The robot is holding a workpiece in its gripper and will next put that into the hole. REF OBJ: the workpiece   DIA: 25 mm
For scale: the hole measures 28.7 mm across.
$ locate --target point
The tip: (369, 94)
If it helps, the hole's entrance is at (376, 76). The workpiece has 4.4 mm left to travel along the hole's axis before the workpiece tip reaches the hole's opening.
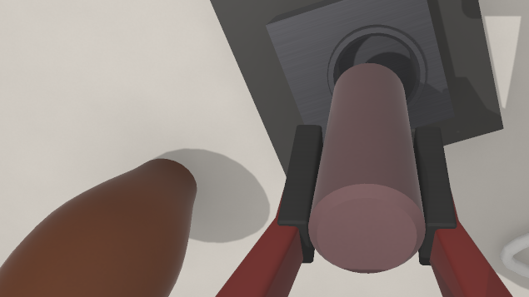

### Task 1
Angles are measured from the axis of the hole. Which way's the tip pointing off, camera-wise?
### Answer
Toward the camera.

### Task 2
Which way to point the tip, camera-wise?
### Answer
Away from the camera.

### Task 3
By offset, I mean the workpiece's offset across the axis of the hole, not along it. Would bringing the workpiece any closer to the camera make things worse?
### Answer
No

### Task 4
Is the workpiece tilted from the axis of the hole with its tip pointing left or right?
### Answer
Right

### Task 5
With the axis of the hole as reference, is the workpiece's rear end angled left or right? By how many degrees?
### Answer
Left, 3°

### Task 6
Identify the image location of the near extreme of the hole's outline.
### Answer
(371, 37)

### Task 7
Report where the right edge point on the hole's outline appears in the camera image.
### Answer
(416, 71)

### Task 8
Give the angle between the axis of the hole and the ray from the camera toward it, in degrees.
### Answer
16°

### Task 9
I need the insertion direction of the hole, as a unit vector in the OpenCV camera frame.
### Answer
[-0.03, -0.39, 0.92]

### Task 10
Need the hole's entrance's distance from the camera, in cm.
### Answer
15.8 cm

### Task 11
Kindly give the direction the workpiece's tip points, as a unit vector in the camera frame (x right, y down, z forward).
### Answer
[0.01, -0.49, 0.87]

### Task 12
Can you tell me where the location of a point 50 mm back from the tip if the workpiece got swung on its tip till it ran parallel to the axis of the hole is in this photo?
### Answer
(375, 157)

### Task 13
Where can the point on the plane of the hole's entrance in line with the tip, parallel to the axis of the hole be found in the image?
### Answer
(368, 90)
